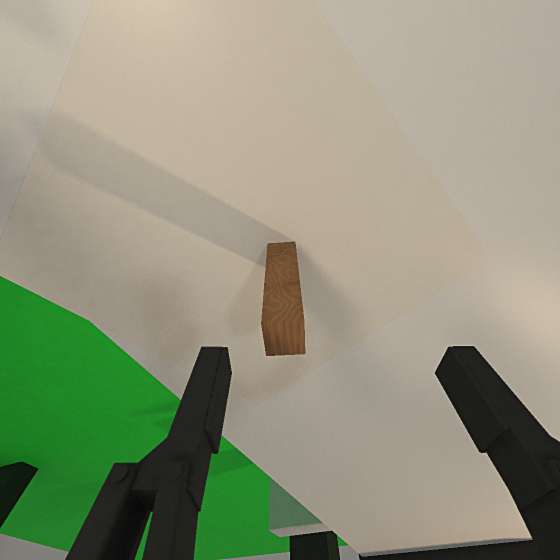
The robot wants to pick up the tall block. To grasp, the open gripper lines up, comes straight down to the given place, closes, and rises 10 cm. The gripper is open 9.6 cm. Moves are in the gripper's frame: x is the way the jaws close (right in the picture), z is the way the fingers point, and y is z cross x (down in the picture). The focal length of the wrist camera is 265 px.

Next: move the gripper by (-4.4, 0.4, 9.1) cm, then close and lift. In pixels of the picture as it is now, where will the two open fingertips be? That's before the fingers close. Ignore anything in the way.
(190, 263) and (318, 263)

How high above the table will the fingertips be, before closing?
4.5 cm

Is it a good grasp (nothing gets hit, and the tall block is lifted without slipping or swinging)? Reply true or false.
false

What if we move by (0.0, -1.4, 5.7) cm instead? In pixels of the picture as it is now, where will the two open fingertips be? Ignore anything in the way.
(242, 266) and (400, 266)

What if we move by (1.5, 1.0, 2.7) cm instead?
(266, 333) and (437, 333)
